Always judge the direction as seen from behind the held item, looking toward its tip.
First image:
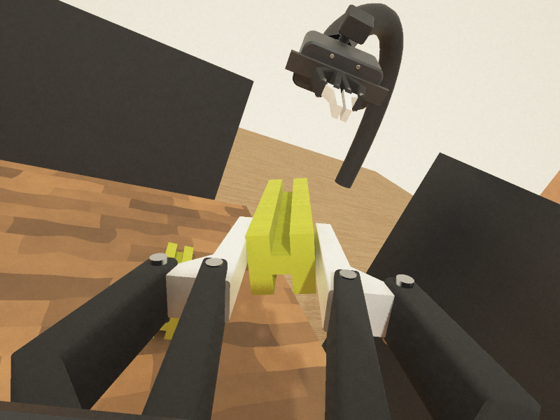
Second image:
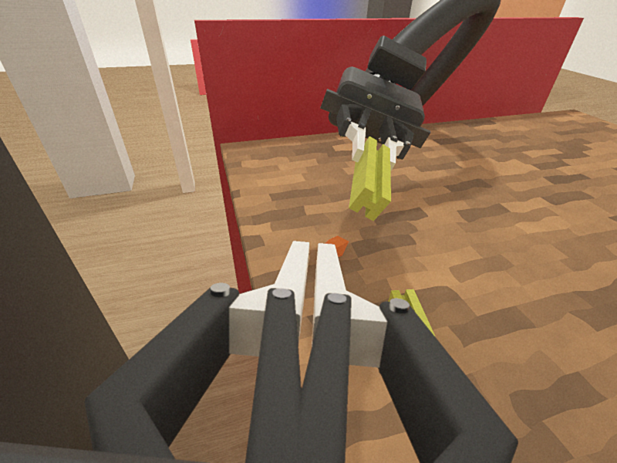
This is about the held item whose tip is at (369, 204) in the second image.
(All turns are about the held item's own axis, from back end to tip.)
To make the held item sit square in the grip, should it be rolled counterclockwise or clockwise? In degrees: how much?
8° clockwise
